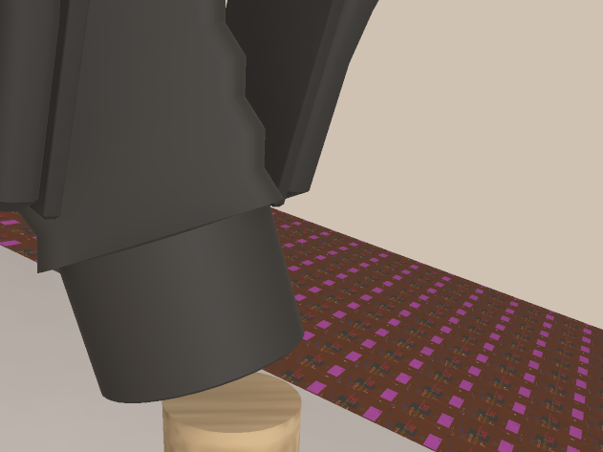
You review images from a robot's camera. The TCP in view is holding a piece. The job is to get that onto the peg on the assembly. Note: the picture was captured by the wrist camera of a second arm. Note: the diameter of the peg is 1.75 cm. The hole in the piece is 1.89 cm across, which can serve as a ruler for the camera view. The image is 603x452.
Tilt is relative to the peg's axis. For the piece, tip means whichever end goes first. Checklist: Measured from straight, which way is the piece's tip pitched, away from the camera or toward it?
The tip is pitched 8° toward the camera.

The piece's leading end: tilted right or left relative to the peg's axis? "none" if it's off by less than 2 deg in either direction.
Right

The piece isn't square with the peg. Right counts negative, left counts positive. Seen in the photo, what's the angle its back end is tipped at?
16°

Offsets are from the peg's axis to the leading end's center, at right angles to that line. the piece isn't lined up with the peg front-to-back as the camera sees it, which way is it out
back, away from the camera

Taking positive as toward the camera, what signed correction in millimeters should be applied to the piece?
+2.4 mm

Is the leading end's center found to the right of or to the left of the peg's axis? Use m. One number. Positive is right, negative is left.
-0.0037

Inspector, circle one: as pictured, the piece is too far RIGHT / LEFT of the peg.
Left
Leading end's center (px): (202, 360)
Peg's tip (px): (231, 398)
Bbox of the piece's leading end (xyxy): [101, 324, 304, 404]
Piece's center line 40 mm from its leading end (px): (102, 36)
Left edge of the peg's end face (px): (162, 398)
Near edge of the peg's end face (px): (233, 432)
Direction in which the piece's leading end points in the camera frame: [0.29, 0.93, 0.22]
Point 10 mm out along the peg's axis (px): (231, 324)
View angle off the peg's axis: 63 deg
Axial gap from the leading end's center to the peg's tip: 0.0042 m
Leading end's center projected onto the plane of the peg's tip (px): (202, 390)
